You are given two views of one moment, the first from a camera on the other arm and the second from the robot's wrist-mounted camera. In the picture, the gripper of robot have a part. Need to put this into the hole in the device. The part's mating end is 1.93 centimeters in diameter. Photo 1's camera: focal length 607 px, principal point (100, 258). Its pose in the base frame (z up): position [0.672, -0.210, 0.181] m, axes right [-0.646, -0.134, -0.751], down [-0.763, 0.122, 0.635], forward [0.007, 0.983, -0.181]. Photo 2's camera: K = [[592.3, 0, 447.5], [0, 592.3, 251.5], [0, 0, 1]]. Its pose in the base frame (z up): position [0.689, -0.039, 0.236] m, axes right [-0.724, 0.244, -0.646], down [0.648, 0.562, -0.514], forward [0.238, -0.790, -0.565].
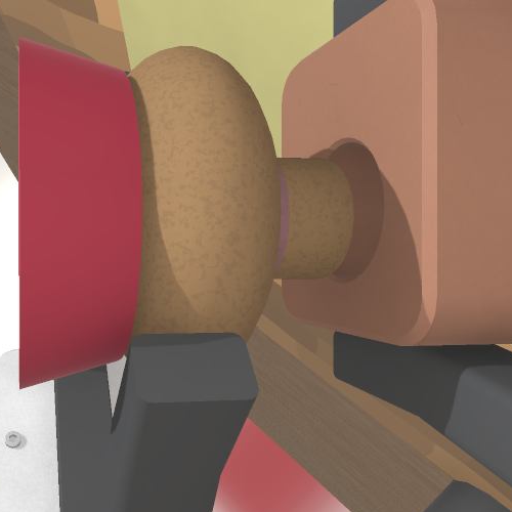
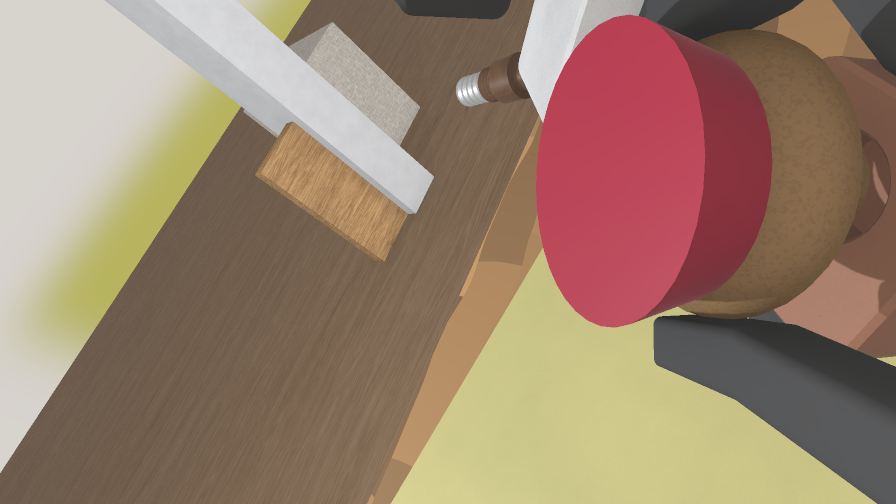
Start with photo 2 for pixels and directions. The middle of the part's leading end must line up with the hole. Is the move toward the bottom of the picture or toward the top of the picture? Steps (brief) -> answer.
Tip at (824, 181), hole at (831, 186)
Gap along the axis ≈ 3.1 mm
Pushed straight in, it lands at (836, 181)
Its miss has a component of 4.9 px toward the top of the picture
Scale that way ≈ 5.19 px/mm
Offset = 4.9 / 5.19 = 0.9 mm
So: Down

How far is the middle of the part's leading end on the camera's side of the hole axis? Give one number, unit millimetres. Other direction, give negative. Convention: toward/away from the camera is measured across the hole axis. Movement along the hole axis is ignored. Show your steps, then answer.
Photo 2: tip at (824, 181), hole at (831, 186)
Photo 1: tip at (322, 219), hole at (341, 211)
Let g be the gap along the axis, d the offset away from photo 2's camera, and s the offset downward in photo 2
s ≈ -0.9 mm
In photo 2 it looks 1.3 mm out along the axis: 0.65 g + 0.76 d = 1.3
In photo 1 it looks 2.7 mm out along the axis: 0.87 g - 0.38 d + 0.31 s = 2.7
Solving: g = 3.0 mm, d = -0.9 mm
So: +0.9

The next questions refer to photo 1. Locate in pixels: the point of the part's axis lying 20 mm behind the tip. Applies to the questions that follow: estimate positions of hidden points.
(202, 218)

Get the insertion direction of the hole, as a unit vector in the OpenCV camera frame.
[0.99, 0.00, 0.13]

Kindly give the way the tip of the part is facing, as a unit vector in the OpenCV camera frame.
[0.99, 0.00, 0.14]

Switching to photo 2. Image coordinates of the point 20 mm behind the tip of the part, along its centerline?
(738, 179)

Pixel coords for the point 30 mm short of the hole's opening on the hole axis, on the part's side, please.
(703, 183)

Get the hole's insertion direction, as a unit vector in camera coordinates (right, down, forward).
[0.96, -0.02, 0.28]

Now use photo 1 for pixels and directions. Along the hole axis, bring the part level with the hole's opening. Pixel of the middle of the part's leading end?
(340, 219)
